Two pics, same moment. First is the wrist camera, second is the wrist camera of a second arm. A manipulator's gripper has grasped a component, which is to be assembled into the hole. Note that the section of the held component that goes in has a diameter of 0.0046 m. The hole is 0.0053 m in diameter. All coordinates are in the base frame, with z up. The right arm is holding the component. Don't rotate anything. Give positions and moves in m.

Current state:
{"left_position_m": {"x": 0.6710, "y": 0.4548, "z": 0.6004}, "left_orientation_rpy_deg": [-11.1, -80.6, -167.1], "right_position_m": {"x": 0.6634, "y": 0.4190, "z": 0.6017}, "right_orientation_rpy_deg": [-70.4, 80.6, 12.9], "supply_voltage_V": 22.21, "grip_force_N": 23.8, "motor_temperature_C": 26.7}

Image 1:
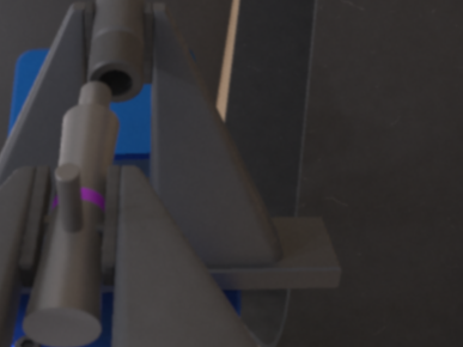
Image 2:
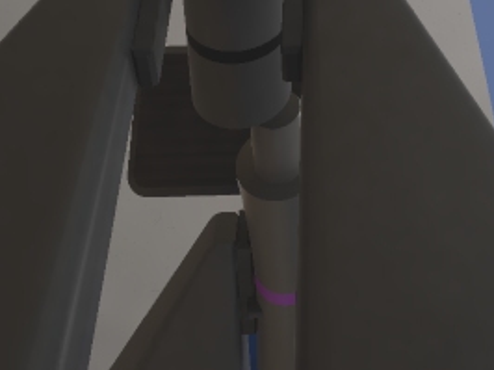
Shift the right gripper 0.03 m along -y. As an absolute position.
{"x": 0.6634, "y": 0.3890, "z": 0.6017}
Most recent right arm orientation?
[-70.4, 80.6, 12.9]
